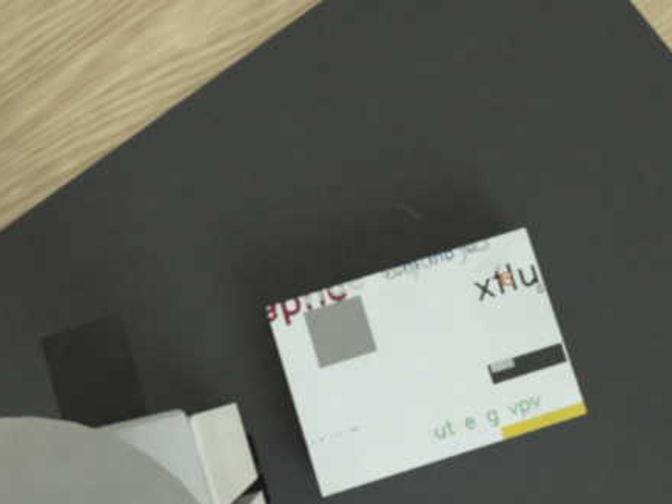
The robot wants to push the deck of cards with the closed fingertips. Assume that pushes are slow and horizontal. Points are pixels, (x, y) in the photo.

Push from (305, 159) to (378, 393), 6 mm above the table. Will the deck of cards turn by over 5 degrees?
Yes.
